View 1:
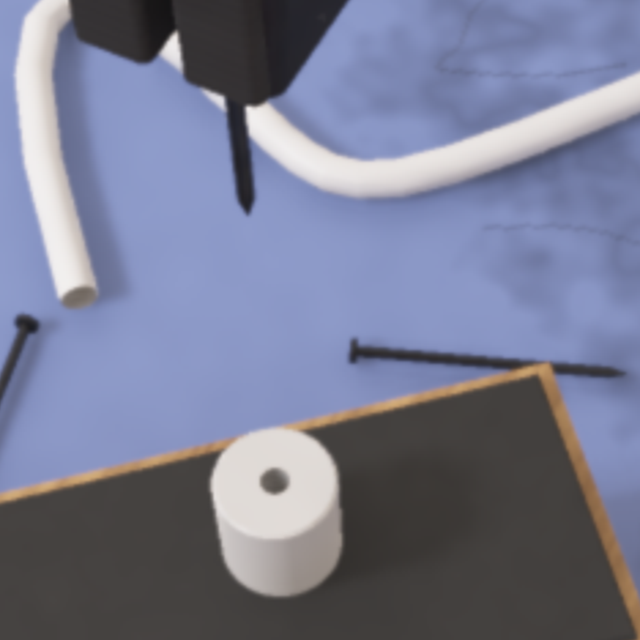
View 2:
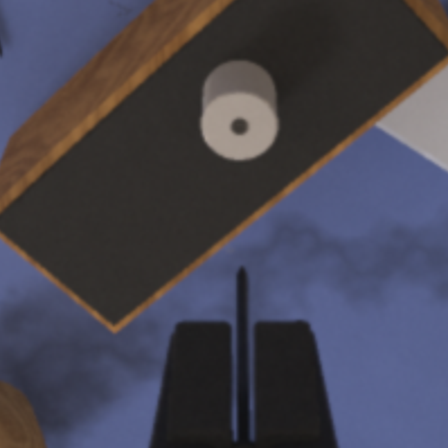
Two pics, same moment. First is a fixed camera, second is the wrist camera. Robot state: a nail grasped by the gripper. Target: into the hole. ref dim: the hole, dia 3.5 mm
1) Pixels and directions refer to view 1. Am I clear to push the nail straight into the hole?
Yes. It's lined up and straight, so push it straight in.
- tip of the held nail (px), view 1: (248, 215)
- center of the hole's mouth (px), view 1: (274, 481)
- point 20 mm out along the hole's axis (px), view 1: (264, 389)
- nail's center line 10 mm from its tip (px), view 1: (240, 146)
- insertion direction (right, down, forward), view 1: [0.07, 0.50, 0.86]
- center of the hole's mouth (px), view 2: (239, 126)
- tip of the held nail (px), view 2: (241, 265)
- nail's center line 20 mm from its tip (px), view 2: (242, 345)
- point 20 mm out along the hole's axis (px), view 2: (240, 176)
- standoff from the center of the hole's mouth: 49.9 mm
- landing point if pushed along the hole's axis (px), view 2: (239, 123)
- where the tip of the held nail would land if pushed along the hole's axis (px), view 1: (277, 476)
